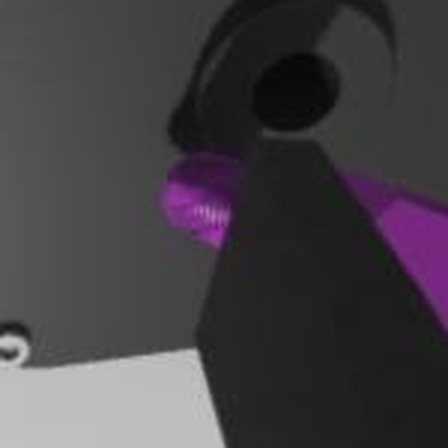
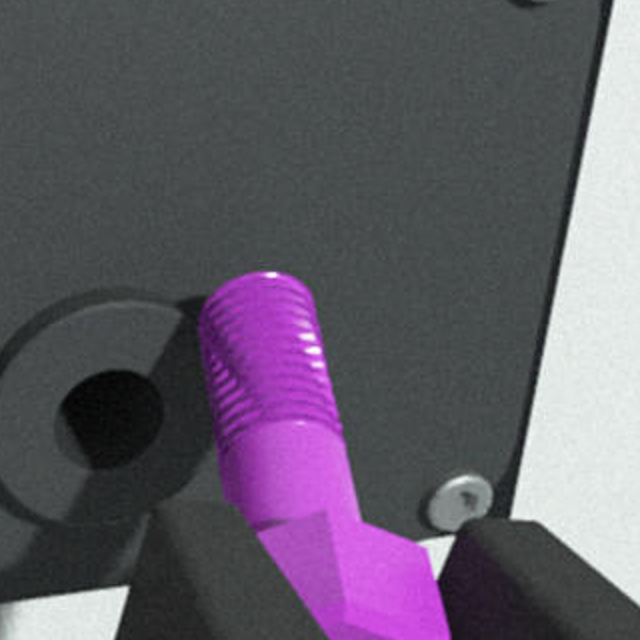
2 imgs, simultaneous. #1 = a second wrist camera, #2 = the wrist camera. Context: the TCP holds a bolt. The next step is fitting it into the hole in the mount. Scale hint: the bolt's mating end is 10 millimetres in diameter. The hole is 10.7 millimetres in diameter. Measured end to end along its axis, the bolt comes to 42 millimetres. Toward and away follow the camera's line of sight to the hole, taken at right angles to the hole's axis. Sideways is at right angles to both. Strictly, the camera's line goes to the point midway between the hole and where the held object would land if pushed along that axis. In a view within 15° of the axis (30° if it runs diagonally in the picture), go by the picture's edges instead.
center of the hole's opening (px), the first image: (296, 93)
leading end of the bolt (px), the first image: (198, 190)
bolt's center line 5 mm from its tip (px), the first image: (216, 198)
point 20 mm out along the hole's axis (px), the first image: (358, 177)
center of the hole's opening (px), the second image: (108, 420)
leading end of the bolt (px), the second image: (254, 313)
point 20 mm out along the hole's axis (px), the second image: (173, 521)
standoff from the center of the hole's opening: 2.6 mm
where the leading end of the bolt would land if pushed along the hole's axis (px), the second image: (244, 302)
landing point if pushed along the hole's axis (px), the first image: (192, 179)
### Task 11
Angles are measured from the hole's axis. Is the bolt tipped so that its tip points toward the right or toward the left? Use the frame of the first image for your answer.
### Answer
Its tip points toward the left.
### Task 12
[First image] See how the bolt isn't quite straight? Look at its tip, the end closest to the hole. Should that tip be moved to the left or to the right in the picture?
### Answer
Right
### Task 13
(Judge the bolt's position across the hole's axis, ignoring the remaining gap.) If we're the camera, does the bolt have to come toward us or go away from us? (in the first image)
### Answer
toward us
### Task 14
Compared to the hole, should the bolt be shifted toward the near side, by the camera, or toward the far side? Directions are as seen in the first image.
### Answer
Toward the near side, 3.1 mm.
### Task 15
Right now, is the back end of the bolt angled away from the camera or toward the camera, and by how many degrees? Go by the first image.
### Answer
Toward the camera, 11 degrees
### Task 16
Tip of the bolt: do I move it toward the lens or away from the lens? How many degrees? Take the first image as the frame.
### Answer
Toward the lens, 11°
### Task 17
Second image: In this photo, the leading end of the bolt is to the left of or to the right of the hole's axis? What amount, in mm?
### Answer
15.7 mm right
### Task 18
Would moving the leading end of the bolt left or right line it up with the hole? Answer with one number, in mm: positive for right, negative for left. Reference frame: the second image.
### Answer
-15.7
